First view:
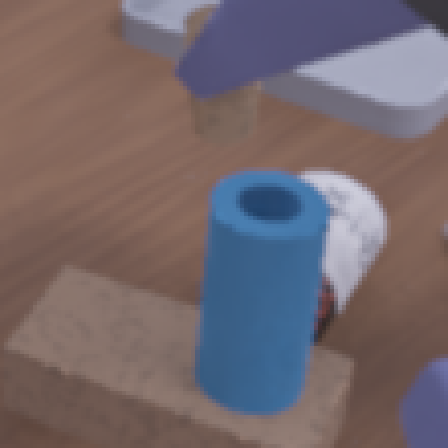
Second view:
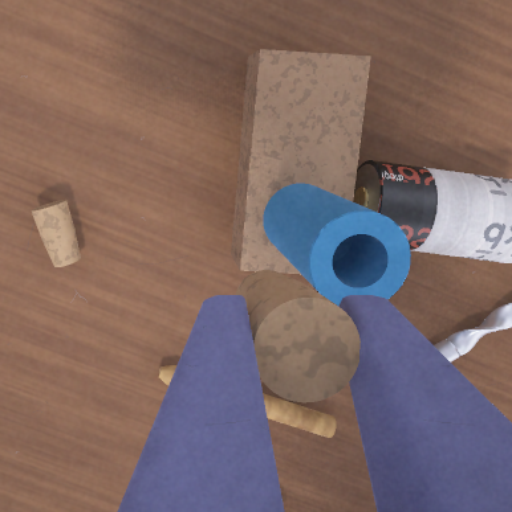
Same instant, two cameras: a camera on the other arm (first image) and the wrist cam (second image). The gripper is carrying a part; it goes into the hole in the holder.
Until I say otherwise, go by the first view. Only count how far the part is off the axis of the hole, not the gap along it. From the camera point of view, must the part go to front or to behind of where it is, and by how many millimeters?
To behind, 33.0 mm
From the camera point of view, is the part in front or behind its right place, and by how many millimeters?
In front, 33.0 mm
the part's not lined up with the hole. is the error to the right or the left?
to the left
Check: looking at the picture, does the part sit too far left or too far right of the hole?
Too far left
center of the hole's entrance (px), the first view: [270, 203]
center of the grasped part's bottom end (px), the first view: [223, 129]
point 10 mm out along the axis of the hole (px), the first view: [274, 169]
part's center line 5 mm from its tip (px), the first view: [223, 108]
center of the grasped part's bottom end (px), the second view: [265, 300]
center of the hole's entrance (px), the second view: [360, 261]
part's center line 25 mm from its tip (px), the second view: [306, 349]
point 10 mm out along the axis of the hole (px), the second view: [376, 272]
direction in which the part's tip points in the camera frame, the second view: [-0.01, -0.08, 1.00]
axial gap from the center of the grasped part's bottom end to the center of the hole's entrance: 42.0 mm
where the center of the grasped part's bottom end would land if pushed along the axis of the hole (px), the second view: [231, 245]
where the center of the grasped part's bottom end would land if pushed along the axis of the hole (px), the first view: [208, 285]
